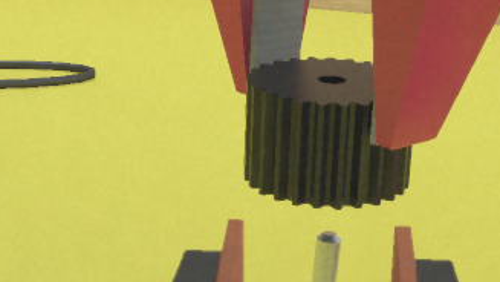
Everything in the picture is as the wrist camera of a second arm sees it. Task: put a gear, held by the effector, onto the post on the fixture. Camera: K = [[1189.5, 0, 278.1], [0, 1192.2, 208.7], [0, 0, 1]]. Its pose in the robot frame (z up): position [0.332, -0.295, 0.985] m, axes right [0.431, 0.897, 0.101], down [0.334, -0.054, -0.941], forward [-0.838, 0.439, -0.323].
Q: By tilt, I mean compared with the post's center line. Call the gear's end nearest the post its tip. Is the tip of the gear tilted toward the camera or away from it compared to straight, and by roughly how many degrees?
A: Away from the camera, 4°
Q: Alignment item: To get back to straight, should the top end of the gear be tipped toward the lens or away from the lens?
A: The top end should be tipped 4° away from the lens.
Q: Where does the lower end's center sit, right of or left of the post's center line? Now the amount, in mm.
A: Left, 2.4 mm
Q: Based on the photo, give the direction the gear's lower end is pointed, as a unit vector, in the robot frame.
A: [-0.03, 0.08, -1.00]
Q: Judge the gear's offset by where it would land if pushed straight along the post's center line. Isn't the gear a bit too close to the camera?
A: Yes
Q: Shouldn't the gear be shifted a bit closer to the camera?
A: No
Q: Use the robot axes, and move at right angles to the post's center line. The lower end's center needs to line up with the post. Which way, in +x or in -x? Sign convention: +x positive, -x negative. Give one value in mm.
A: -0.9
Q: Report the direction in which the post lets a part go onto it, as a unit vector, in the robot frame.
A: [0.00, 0.00, -1.00]
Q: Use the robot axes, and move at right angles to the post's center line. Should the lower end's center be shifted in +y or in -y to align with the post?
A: +y
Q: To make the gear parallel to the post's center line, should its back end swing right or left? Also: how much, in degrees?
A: Right, 3°
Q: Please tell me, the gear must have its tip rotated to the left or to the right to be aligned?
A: To the left.
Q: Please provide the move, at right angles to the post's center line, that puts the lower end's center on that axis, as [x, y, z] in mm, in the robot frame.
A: [-0.9, 3.3, 0.0]
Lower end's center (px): [326, 177]
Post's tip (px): [329, 233]
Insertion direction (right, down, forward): [-0.10, 0.94, 0.32]
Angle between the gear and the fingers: 2°
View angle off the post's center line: 70°
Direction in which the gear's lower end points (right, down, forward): [-0.04, 0.92, 0.38]
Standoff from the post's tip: 14.2 mm
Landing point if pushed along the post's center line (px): [319, 235]
